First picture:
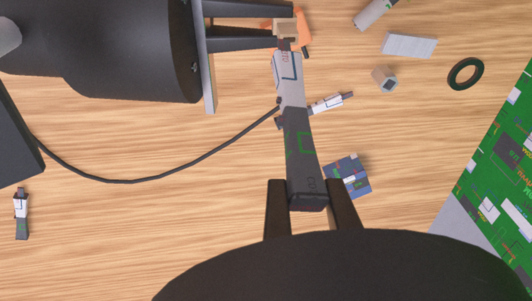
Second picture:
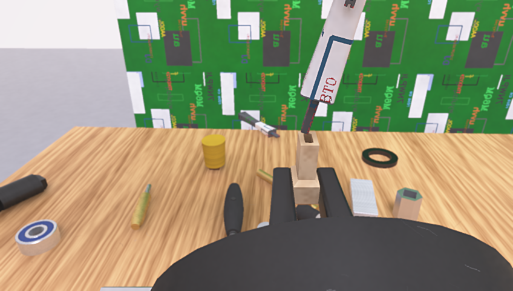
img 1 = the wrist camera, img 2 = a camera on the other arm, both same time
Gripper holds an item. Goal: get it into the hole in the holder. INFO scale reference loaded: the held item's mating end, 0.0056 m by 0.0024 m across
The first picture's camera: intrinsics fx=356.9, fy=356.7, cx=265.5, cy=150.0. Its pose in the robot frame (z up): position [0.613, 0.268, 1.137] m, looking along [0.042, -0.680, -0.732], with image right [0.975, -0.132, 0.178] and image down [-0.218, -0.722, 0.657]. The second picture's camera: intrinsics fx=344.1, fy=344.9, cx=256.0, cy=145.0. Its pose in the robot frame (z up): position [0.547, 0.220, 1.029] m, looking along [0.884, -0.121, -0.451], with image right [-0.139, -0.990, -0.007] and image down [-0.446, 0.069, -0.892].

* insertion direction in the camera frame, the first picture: [-0.09, -0.67, 0.74]
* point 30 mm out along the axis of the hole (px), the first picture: [299, 72]
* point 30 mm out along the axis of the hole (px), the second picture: [317, 42]
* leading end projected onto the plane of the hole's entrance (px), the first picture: [281, 36]
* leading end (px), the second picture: [305, 129]
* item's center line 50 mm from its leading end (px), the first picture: [296, 126]
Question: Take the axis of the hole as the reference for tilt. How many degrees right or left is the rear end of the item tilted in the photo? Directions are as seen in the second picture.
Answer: 12° right.
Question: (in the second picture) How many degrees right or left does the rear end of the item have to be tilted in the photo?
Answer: 12° left.
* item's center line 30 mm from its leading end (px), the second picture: [339, 29]
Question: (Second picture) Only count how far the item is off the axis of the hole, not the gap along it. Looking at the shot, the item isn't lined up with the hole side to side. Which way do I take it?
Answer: Right
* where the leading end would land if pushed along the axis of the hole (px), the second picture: [303, 143]
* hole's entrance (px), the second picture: [308, 138]
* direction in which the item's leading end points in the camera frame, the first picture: [-0.07, -0.81, 0.58]
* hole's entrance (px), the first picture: [289, 39]
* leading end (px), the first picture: [283, 41]
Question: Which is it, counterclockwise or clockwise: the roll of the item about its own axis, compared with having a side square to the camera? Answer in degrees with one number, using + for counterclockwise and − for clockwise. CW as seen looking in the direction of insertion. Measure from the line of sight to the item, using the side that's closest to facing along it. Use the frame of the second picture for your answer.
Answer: 4
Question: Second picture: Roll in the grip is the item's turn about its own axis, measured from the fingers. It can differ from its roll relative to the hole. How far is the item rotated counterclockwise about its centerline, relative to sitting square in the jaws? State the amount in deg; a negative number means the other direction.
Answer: -12
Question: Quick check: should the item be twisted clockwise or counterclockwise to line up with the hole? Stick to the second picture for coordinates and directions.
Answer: counterclockwise
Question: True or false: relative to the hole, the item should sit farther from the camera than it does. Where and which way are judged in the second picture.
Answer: True
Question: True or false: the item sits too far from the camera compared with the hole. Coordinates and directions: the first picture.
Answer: False
